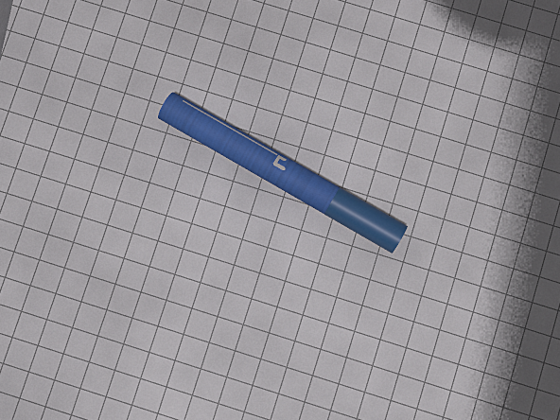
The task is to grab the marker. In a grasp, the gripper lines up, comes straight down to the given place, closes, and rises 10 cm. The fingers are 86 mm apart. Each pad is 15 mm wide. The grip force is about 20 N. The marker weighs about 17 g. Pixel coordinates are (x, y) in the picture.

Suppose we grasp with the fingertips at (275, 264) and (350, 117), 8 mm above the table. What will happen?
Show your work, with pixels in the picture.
Way in: clear.
The fingers overlap it by 8 mm from their tips.
Width at the pads: 16 mm
Once gripped, the pads press on it about 5° from head-on.
Weight: about 17 g
Center of mass: (282, 172), 19 mm horizontally from the middle of where it's gripped
The pads can hold that.
Answer: It's held firmly, and lifts cleanly.
